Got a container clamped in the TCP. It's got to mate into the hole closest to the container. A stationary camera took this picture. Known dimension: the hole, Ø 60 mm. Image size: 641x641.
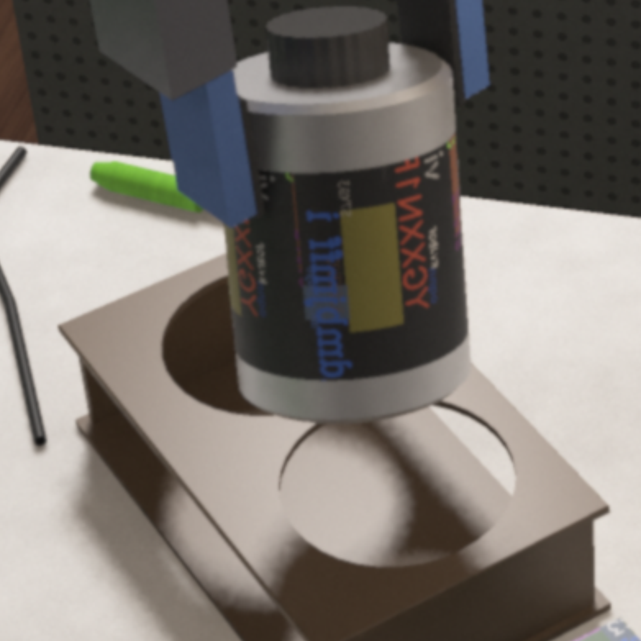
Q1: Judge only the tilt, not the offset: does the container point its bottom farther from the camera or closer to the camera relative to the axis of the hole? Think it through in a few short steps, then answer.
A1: If it were straight, the container would be seen about 47° from end-on
It's seen about 68° from end-on
Its top leans 68 - 47 = 21° farther from the camera, so its bottom points closer to the camera
Answer: closer
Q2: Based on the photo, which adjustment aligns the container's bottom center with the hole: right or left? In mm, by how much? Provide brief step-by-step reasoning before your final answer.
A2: Bottom at (355, 380), hole at (397, 478)
Gap along the axis ≈ 39.6 mm
Pushed straight in, it lands at (366, 495)
Its miss has a component of 32.0 px left
Scale that way ≈ 3.97 px/mm
Offset = 32.0 / 3.97 = 8.1 mm
Answer: right, 8.1 mm
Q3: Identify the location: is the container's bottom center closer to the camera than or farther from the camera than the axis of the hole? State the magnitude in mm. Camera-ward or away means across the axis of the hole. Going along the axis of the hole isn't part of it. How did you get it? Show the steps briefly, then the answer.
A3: Bottom at (355, 380), hole at (397, 478)
Gap along the axis ≈ 39.6 mm
Pushed straight in, it lands at (366, 495)
Its miss has a component of 13.9 px closer to the camera
Scale that way ≈ 2.85 px/mm
Offset = 13.9 / 2.85 = 4.9 mm
Answer: closer, 4.9 mm
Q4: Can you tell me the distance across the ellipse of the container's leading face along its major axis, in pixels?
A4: 215 px
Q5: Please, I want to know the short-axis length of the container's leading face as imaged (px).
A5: 81 px
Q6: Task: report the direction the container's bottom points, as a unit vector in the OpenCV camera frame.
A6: [0.06, 0.95, 0.32]
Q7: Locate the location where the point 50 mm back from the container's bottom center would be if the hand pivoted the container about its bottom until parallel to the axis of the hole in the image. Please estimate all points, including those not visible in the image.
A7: (341, 222)
